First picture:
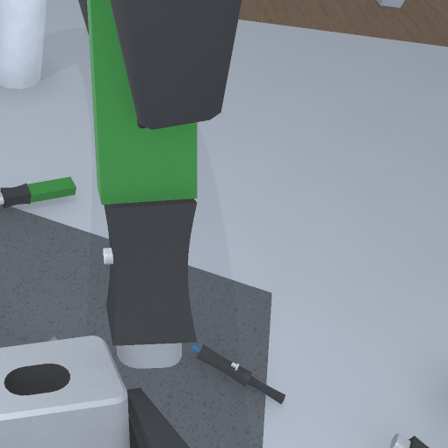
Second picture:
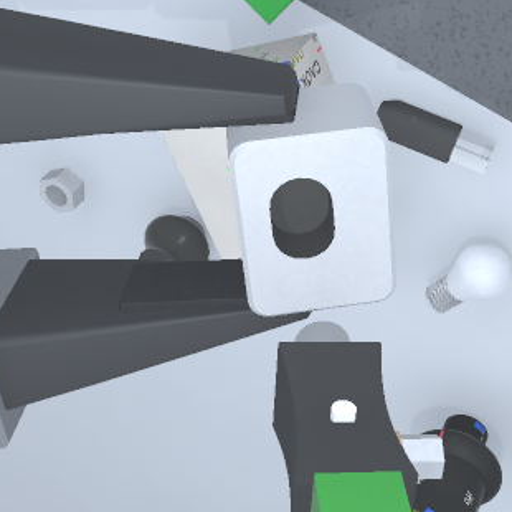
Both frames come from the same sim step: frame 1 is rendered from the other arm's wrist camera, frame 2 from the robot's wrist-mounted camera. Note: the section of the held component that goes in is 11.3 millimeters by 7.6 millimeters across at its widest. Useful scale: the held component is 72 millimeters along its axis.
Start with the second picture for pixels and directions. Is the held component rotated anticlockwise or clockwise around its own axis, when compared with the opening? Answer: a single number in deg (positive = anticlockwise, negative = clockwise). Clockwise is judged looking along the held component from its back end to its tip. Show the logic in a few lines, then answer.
Across its tip, its midline runs from (293, 353) to (346, 353)
Matched to the opening, that would run from (293, 357) to (346, 350)
So it's rolled about 9° clockwise
=> -9

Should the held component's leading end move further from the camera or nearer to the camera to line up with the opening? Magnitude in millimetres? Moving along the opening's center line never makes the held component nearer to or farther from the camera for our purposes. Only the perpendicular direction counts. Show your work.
The second picture: tip at (320, 353), opening at (302, 219)
The first picture: tip at (149, 355), opening at (37, 378)
Let g be the gap along the axis, d the offset away from the second picture's camera, and s the offset to the right in the second picture
s ≈ -1.2 mm
In the second picture it looks 18.3 mm out along the axis: 0.49 g + 0.87 d + 0.01 s = 18.3
In the first picture it looks 1.8 mm out along the axis: 0.8 g + 0.08 d + 0.59 s = 1.8
Solving: g = 1.1 mm, d = 20.4 mm
=> 20.4 mm nearer

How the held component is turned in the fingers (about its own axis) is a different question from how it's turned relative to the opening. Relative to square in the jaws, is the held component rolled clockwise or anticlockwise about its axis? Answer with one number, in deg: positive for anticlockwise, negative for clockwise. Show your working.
Across its tip, its midline runs from (293, 353) to (346, 353)
Square in the fingers, that would run from (293, 357) to (346, 350)
So it's rolled about 9° clockwise
=> -9
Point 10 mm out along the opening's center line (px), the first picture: (32, 328)
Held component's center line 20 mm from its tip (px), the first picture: (146, 251)
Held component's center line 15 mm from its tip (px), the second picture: (333, 427)
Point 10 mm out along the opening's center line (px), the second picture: (311, 260)
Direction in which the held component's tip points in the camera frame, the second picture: [-0.12, -0.47, 0.87]
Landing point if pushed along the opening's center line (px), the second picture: (319, 348)
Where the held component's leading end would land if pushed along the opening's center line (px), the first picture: (149, 361)

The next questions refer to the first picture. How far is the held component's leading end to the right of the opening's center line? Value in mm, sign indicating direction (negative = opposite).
+19.8

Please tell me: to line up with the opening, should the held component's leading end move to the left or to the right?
Left
